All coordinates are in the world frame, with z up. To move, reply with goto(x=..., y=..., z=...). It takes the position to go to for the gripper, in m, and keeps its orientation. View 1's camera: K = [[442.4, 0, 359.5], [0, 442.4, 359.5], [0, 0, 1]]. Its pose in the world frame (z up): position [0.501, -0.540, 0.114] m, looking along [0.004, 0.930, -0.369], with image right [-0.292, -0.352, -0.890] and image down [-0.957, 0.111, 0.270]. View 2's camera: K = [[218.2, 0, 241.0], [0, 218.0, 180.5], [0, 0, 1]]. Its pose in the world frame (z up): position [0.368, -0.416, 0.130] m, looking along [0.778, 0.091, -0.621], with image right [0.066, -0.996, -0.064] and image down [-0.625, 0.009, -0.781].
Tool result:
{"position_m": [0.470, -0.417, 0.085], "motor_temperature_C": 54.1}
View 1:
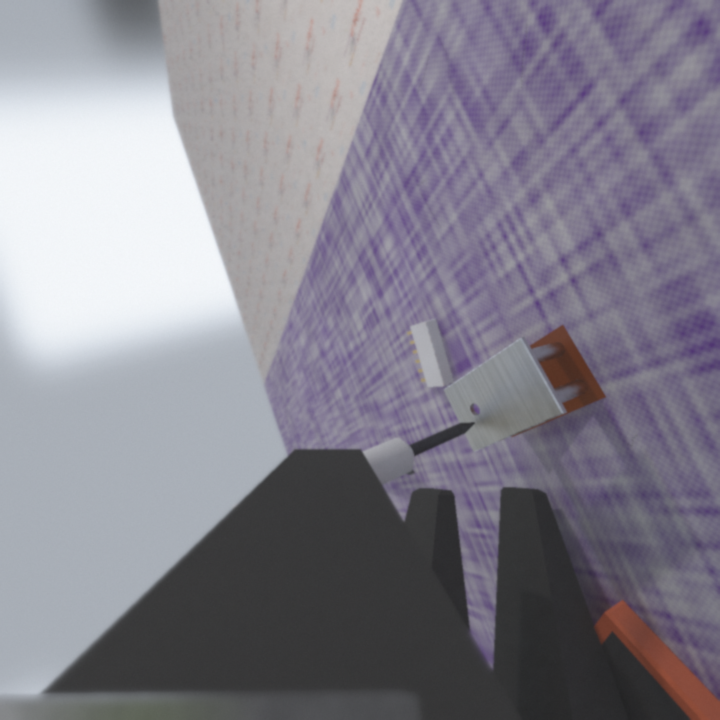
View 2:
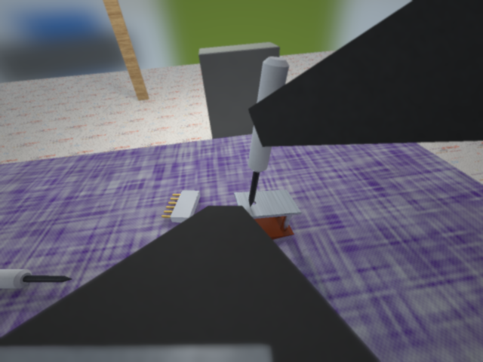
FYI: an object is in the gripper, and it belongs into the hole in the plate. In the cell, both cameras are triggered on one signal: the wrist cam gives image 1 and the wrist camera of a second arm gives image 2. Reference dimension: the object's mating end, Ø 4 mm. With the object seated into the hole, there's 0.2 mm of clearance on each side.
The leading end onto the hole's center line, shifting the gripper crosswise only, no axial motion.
goto(x=0.475, y=-0.419, z=0.084)
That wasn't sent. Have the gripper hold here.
goto(x=0.470, y=-0.417, z=0.085)
